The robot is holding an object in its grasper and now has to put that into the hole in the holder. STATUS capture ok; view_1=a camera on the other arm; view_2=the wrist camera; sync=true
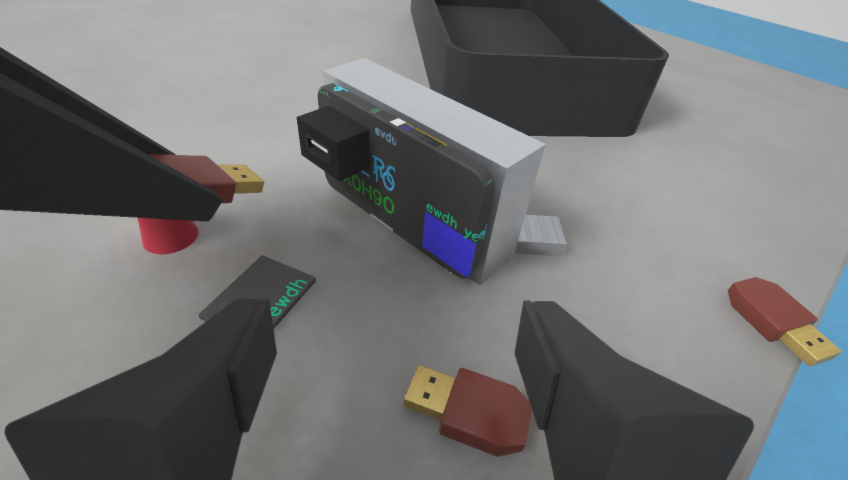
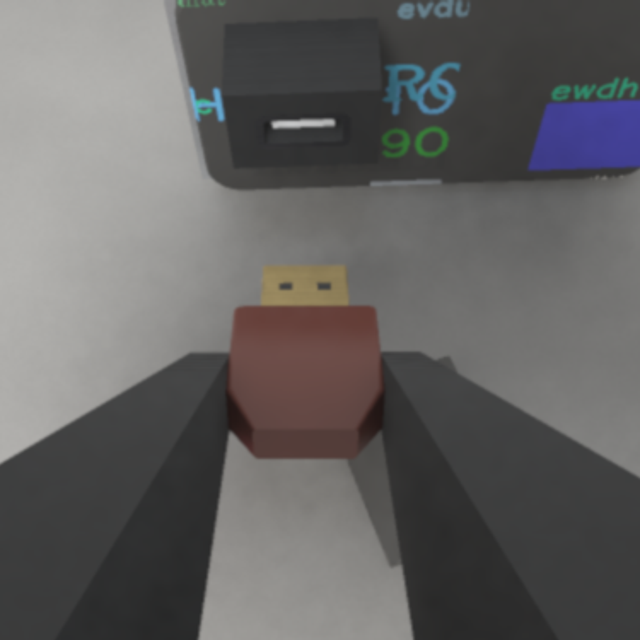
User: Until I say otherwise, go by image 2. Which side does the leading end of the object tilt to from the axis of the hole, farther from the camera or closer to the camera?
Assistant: farther

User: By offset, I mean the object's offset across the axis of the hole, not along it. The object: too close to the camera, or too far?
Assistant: Too far

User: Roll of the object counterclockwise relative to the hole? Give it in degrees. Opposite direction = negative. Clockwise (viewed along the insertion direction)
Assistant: -2
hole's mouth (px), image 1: (317,149)
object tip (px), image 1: (253,178)
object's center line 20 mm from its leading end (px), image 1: (194,179)
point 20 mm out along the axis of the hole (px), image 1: (270,169)
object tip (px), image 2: (304,277)
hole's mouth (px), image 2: (303,131)
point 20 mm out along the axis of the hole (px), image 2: (304,237)
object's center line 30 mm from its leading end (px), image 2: (305,415)
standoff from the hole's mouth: 26 mm
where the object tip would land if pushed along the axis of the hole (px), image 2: (303,136)
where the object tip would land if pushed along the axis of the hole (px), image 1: (318,151)

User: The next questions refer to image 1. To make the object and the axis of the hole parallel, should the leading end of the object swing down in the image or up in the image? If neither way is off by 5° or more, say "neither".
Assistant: up

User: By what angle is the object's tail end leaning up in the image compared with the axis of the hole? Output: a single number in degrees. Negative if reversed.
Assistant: 19
